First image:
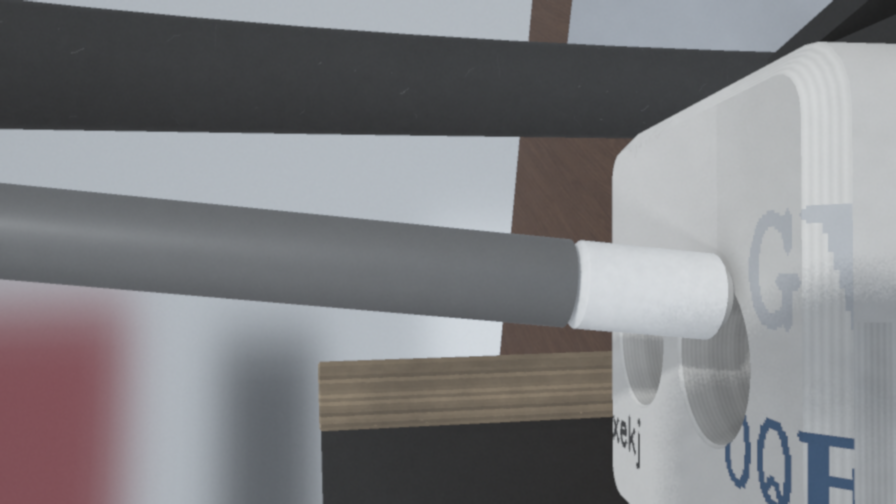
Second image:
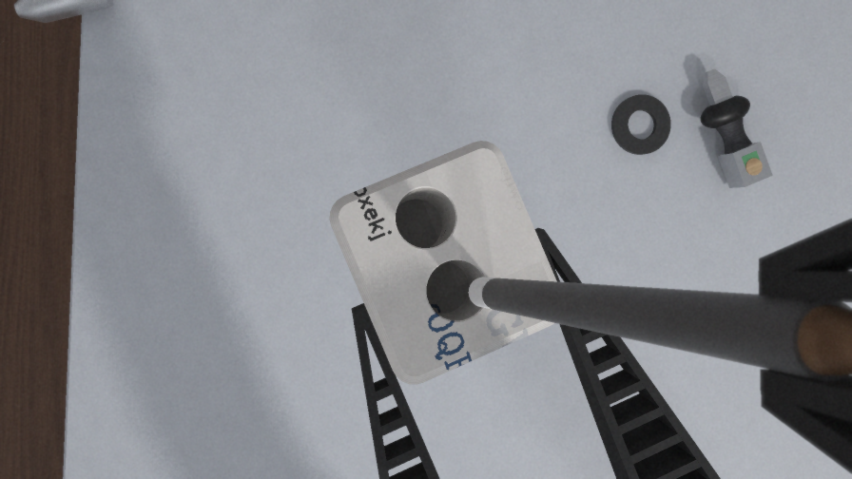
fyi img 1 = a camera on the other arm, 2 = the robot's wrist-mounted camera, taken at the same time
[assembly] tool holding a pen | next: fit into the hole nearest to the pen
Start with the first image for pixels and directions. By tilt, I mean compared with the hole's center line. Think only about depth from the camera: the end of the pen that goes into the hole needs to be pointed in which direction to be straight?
Toward the camera
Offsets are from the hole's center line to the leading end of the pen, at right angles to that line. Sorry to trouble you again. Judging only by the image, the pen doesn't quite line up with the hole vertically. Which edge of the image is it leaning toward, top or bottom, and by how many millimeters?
Top, 5.3 mm
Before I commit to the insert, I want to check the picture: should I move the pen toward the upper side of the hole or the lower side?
Move it toward the lower side in the picture.
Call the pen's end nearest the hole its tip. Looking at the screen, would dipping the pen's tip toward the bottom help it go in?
No
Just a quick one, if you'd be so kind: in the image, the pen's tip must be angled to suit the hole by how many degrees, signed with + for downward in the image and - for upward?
-5°
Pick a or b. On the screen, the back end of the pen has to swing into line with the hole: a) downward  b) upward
a
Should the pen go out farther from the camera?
Yes
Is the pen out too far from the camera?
No
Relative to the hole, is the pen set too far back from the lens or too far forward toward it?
Too far forward toward the lens, 3.3 mm.
